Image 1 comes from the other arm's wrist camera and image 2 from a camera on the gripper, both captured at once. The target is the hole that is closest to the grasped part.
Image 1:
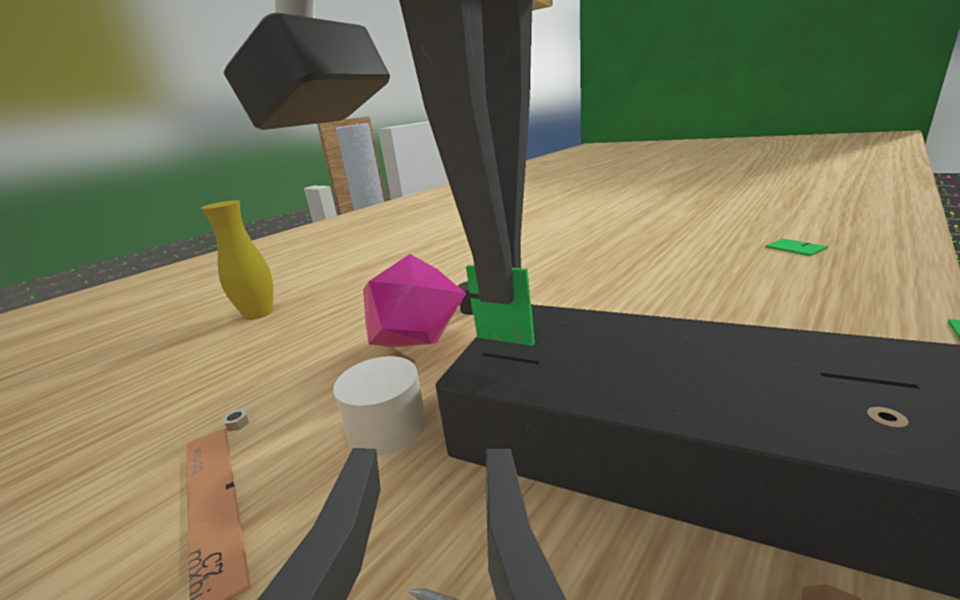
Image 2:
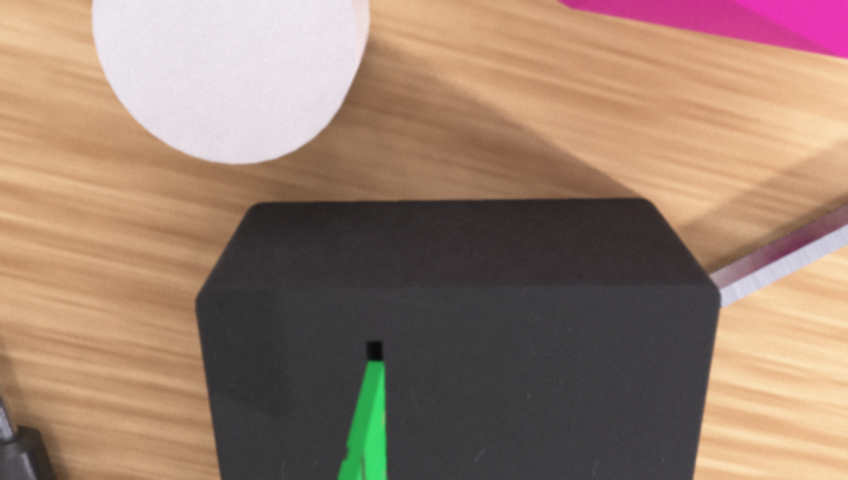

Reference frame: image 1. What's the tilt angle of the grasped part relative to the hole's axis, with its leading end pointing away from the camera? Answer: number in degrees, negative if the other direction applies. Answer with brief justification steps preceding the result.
If it were straight, the grasped part would be seen about 60° from end-on
It's seen about 56° from end-on
Its tail end leans 60 - 56 = 4° toward the camera, so its leading end points away from the camera
=> 4

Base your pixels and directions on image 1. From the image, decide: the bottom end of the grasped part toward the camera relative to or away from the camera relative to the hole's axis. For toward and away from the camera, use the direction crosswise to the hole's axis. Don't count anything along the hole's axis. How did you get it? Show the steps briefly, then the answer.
Image 1: leading end at (505, 340), hole at (509, 358)
Image 2: leading end at (378, 432), hole at (377, 409)
Let g be the gap along the axis, d the offset away from image 1's camera, and s the offset to the right in image 1
s ≈ -1.2 mm
In image 1 it looks 7.2 mm out along the axis: 0.85 g + 0.53 d = 7.2
In image 2 it looks 0.5 mm across the axis (right is positive): 0.86 d + 0.51 s = 0.5
Solving: g = 7.7 mm, d = 1.3 mm
=> away

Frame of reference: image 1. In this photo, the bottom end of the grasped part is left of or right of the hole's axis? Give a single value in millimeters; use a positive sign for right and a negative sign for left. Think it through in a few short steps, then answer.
Leading end at (505, 340), hole at (509, 358)
Gap along the axis ≈ 7.7 mm
Pushed straight in, it lands at (506, 356)
Its miss has a component of 3.0 px left
Scale that way ≈ 2.48 px/mm
Offset = 3.0 / 2.48 = 1.2 mm
=> -1.2

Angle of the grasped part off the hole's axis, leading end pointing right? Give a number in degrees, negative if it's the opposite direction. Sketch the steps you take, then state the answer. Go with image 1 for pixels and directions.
Leading end at (505, 340)
10 mm back along its center line: (502, 318)
If it were straight, that would be at (502, 318)
The difference has a component of 0.7 px left
At about 2.58 px/mm, that's 0.7 / 2.58 = 0.3 mm
Its tail end leans asin(0.3 / 10) = 2° that way, so its leading end points right
=> 2

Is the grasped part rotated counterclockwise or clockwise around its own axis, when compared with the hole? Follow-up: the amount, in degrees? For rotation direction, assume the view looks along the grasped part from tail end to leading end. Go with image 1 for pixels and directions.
clockwise, 1 degree

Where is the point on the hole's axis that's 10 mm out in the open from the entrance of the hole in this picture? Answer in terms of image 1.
(507, 336)

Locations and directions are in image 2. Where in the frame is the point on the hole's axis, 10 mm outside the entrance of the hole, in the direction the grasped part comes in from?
(372, 451)

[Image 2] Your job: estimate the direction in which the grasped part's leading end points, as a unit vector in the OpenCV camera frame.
[0.07, -0.40, 0.91]

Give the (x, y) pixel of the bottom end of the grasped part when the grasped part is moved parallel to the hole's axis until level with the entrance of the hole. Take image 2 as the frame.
(381, 400)
